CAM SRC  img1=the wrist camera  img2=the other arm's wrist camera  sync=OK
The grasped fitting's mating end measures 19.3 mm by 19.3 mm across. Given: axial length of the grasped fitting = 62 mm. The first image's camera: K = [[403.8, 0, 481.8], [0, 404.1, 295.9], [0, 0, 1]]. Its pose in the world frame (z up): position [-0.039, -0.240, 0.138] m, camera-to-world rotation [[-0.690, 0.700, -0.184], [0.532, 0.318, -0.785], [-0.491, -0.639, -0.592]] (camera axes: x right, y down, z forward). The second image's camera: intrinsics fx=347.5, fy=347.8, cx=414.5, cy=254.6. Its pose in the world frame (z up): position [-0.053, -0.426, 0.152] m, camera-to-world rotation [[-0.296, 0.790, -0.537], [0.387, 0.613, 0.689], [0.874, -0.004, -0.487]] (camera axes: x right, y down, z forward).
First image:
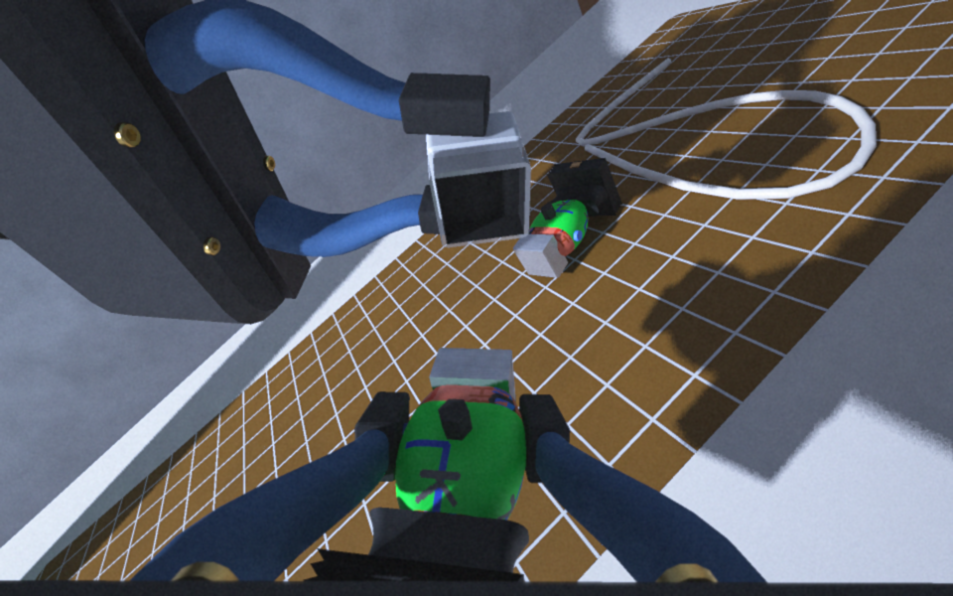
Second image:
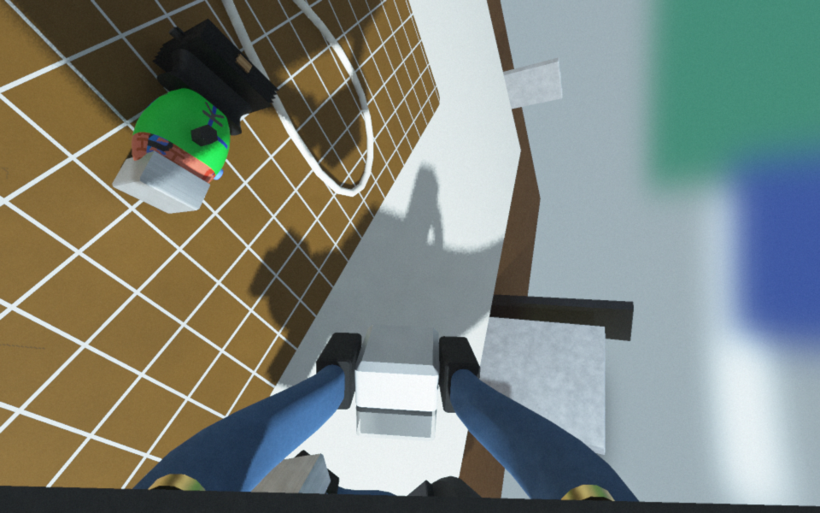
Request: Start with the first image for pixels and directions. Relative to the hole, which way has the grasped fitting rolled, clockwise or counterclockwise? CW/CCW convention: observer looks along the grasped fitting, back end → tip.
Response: Counterclockwise
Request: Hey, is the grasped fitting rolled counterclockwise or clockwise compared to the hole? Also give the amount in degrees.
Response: Counterclockwise, 2°
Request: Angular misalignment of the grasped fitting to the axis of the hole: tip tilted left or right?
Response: Right
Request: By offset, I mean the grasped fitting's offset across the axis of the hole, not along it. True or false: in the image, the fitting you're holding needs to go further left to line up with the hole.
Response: False
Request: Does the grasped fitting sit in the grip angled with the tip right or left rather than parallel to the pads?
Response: Right
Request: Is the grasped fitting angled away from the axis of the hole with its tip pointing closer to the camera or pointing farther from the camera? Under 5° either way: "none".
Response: Farther
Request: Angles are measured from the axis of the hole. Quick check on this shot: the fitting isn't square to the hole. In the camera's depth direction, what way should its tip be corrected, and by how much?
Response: Toward the camera, 17°
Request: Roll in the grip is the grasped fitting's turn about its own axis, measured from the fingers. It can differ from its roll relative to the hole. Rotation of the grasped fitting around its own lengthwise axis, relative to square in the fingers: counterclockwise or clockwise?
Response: Counterclockwise
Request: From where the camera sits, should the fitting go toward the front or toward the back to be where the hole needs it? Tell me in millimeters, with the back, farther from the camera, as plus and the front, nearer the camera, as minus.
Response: -36.3 mm
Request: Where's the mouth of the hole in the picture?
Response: (483, 208)
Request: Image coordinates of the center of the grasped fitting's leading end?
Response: (479, 373)
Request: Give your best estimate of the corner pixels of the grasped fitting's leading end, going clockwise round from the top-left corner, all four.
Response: (441, 347), (510, 349), (514, 397), (451, 394)
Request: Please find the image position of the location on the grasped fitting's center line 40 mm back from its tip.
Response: (448, 524)
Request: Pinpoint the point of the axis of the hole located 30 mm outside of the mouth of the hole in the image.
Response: (501, 308)
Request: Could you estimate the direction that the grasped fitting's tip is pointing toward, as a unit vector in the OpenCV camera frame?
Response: [0.14, -0.59, 0.80]
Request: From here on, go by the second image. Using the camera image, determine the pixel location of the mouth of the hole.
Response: (398, 409)
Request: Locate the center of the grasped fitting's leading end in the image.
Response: (283, 476)
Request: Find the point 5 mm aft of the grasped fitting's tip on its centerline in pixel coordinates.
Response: (287, 490)
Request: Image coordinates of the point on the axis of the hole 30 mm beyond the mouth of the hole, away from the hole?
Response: (397, 478)
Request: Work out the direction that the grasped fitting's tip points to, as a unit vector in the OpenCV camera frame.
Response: [-0.24, -0.97, -0.07]
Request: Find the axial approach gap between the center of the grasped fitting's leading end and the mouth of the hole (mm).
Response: 24.4 mm
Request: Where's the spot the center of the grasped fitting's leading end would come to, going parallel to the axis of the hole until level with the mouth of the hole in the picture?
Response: (276, 417)
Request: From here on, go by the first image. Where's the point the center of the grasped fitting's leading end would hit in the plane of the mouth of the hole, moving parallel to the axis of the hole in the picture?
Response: (470, 303)
